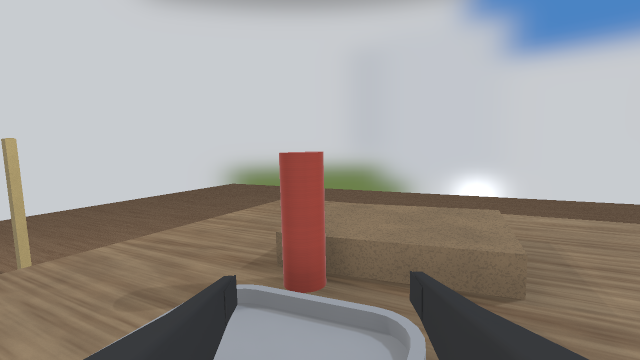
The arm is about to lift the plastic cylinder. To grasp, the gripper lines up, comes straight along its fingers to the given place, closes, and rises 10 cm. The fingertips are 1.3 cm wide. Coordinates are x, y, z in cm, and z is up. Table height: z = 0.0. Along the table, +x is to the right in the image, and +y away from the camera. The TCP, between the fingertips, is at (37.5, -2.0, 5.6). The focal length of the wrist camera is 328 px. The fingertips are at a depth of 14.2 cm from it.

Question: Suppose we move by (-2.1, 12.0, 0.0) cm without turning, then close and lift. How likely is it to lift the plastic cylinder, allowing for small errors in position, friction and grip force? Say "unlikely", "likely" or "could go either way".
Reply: unlikely

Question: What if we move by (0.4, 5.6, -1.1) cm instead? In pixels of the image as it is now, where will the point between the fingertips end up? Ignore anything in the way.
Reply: (329, 264)

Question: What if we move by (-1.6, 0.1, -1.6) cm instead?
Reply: (288, 322)
